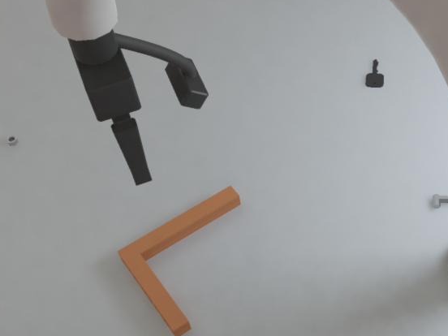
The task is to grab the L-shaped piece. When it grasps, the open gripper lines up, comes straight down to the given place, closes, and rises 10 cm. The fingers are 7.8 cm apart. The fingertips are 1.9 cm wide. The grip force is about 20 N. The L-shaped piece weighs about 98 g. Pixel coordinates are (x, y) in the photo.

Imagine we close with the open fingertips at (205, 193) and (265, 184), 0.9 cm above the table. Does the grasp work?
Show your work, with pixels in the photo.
Way in: clear.
The fingers overlap it by 1.1 cm from their tips.
They only catch its edge, so the first finger pushes it aside.
Answer: No.
